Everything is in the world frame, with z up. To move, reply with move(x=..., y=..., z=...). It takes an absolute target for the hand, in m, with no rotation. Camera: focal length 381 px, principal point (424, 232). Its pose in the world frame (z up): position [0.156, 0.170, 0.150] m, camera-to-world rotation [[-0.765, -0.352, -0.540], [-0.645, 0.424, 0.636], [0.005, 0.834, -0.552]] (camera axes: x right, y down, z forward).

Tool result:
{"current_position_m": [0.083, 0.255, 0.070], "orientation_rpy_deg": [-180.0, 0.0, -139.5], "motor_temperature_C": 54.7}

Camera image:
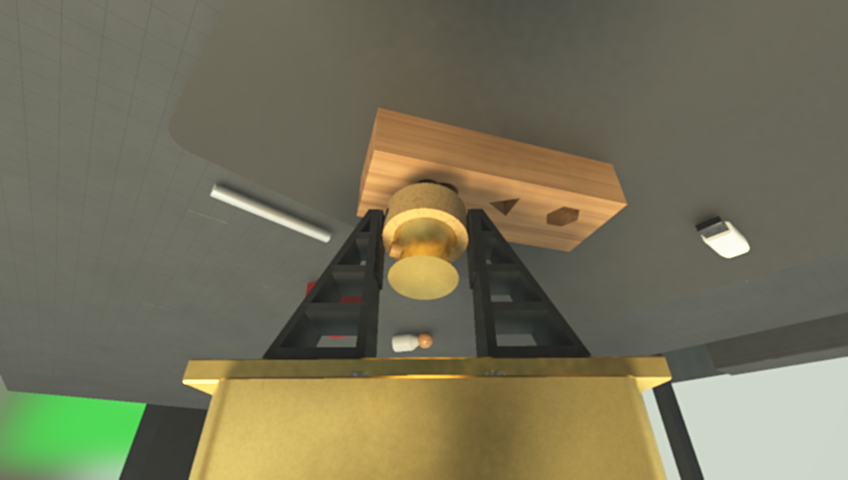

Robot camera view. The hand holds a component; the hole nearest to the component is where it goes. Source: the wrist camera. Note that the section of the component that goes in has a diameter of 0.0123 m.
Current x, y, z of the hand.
[0.083, 0.255, 0.070]

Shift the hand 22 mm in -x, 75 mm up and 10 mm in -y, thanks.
move(x=0.061, y=0.245, z=0.145)

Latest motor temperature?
54.7 C

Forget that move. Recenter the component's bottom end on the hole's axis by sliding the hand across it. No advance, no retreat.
move(x=0.075, y=0.256, z=0.070)
